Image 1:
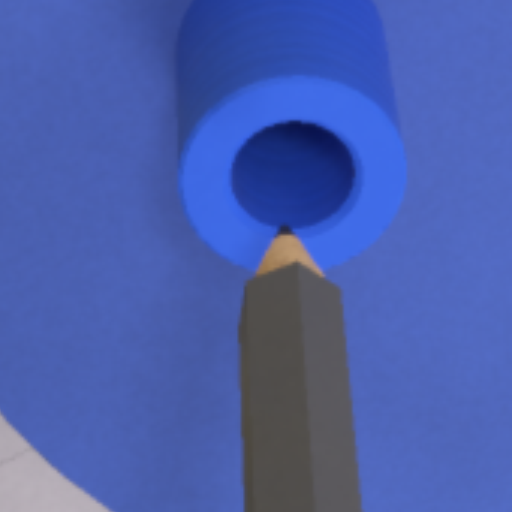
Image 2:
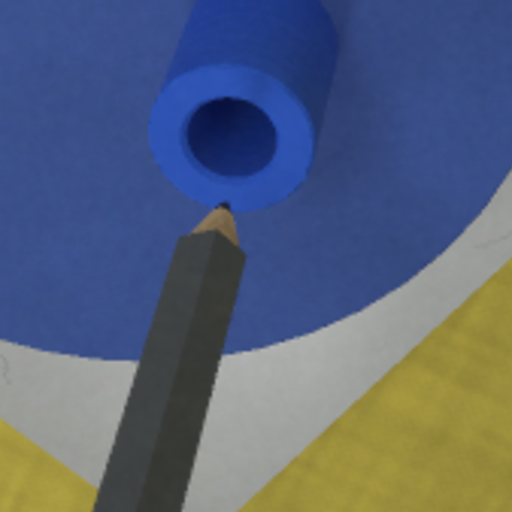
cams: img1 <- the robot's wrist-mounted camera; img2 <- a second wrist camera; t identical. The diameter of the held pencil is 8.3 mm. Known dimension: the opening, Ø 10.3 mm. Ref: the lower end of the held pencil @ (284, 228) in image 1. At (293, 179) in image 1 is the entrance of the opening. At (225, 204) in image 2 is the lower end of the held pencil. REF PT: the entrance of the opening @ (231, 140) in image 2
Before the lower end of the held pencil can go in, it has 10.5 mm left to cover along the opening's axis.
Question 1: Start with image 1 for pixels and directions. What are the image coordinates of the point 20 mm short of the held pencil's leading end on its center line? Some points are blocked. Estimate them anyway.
(293, 373)
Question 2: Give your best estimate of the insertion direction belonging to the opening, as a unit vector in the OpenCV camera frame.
[-0.16, -0.38, 0.91]
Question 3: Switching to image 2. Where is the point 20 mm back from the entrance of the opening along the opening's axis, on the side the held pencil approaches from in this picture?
(200, 239)
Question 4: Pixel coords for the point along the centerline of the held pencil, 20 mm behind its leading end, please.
(195, 311)
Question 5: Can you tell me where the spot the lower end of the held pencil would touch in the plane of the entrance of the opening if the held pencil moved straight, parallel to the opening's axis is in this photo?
(240, 154)
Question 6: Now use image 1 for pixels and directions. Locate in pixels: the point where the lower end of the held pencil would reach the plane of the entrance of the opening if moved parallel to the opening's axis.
(279, 163)
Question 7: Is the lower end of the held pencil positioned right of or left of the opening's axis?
Left
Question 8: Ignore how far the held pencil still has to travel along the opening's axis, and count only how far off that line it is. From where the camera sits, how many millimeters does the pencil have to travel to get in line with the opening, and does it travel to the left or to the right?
1.0 mm, to the right
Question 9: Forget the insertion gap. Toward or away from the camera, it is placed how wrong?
Too much toward the camera
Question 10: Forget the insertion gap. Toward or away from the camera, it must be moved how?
Away from the camera
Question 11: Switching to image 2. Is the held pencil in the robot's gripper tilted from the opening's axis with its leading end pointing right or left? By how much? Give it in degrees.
0°
